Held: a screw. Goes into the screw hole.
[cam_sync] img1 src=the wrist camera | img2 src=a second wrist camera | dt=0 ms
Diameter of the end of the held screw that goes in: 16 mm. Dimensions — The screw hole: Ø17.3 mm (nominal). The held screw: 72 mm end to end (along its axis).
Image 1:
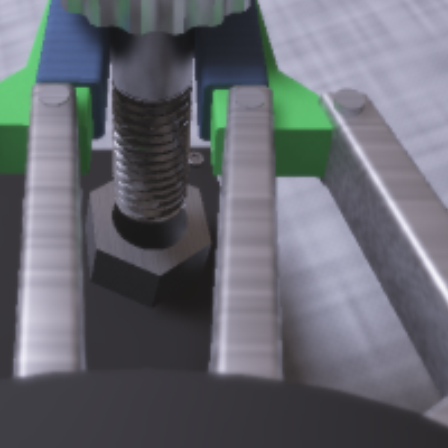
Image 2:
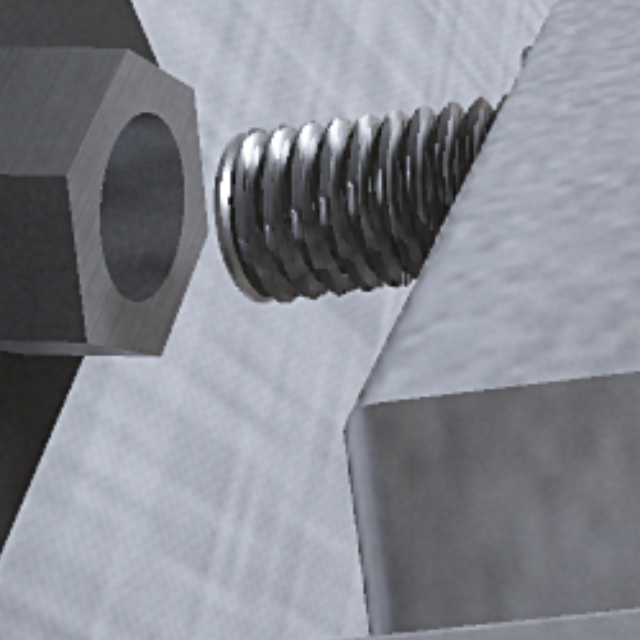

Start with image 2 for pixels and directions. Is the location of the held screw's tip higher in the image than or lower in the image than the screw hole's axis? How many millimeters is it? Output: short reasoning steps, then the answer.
Tip at (250, 218), screw hole at (144, 206)
Gap along the axis ≈ 11.1 mm
Pushed straight in, it lands at (129, 215)
Its miss has a component of 9.5 px toward the bottom of the picture
Scale that way ≈ 11.13 px/mm
Offset = 9.5 / 11.13 = 0.9 mm
=> 0.9 mm lower

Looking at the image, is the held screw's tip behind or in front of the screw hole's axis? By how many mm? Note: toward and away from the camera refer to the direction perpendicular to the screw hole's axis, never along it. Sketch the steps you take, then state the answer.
Image 2: tip at (250, 218), screw hole at (144, 206)
Image 1: tip at (150, 196), screw hole at (149, 217)
Let g be the gap along the axis, d the offset away from image 2's camera, and s the offset downward in image 2
s ≈ 0.8 mm
In image 2 it looks 8.8 mm out along the axis: 0.91 g + 0.42 d = 8.8
In image 1 it looks -0.9 mm across the axis (right is positive): 0.53 d + 0.85 s = -0.9
Solving: g = 11.0 mm, d = -3.0 mm
=> 3.0 mm in front

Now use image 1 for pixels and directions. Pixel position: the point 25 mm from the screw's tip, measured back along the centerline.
(151, 110)

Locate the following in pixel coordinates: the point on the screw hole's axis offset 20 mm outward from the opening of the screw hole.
(163, 160)

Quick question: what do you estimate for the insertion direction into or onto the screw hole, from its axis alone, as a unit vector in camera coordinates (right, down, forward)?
[-0.14, 0.75, 0.64]

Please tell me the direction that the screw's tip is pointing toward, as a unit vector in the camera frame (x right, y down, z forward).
[-0.01, 0.80, 0.59]

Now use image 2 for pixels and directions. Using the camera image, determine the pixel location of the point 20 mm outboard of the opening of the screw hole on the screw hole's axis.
(358, 210)

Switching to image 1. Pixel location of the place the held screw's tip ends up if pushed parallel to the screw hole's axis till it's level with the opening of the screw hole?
(143, 227)

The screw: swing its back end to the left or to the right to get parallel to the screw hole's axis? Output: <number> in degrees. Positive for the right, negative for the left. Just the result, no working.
8

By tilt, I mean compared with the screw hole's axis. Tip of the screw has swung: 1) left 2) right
2

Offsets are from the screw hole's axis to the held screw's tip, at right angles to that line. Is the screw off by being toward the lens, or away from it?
Toward the lens, 3.0 mm.

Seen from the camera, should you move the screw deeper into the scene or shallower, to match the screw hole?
Deeper
